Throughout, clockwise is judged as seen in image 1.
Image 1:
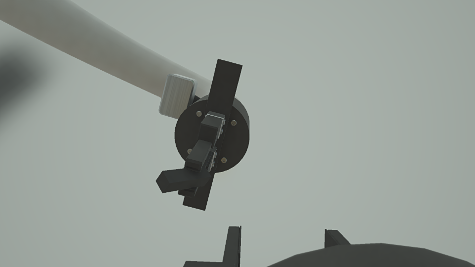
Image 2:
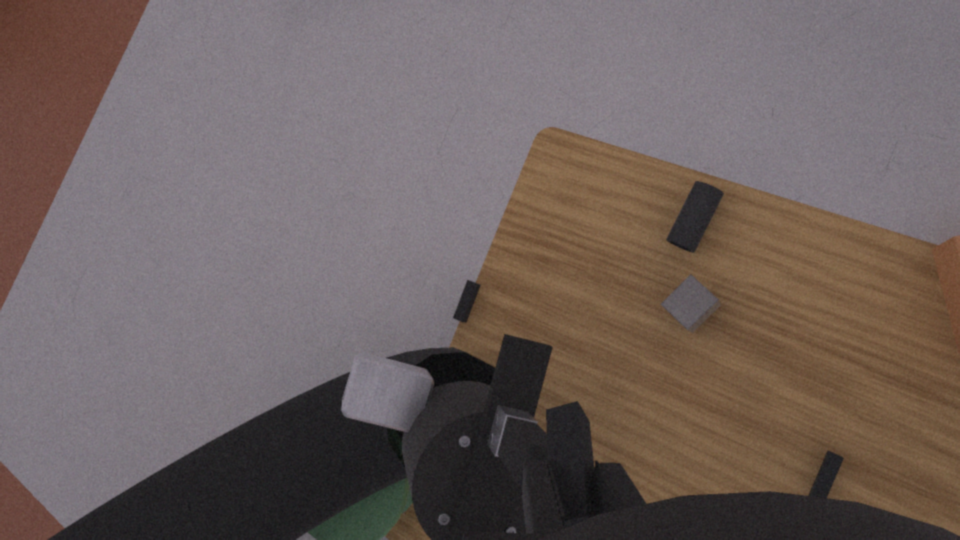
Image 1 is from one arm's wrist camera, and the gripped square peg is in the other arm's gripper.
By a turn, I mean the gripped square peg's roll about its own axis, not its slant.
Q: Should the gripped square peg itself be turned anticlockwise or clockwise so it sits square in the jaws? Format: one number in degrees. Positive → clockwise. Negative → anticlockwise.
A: -27
